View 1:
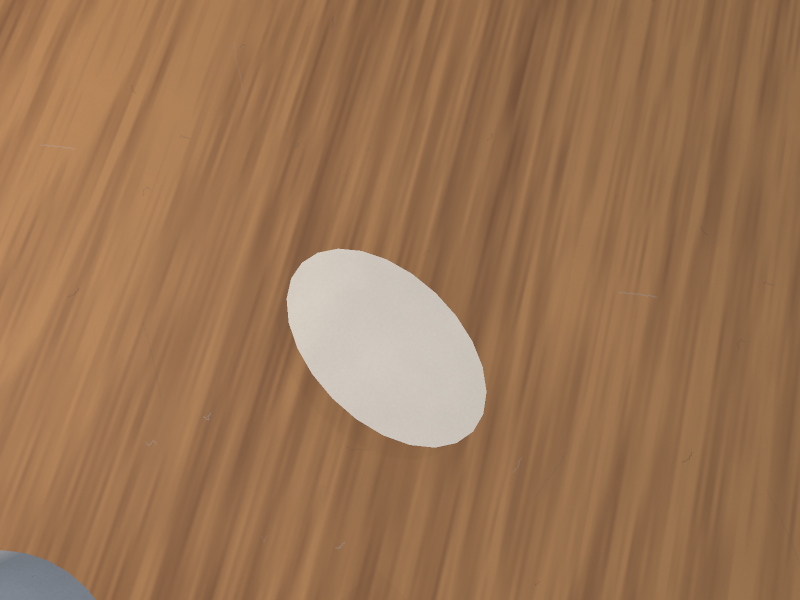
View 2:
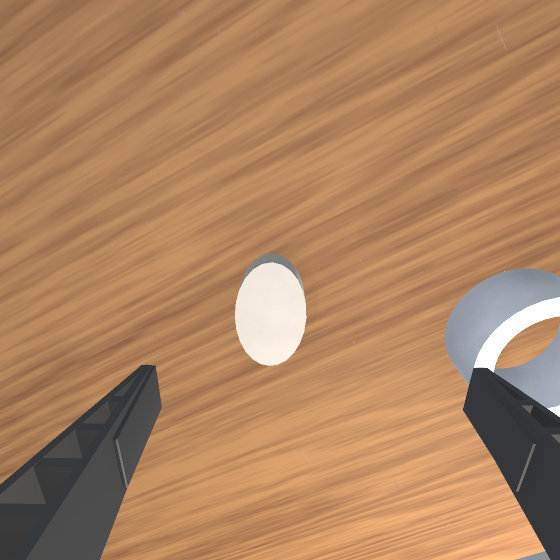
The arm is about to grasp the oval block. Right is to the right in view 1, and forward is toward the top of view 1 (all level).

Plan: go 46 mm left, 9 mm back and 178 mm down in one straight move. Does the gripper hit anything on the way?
Yes.
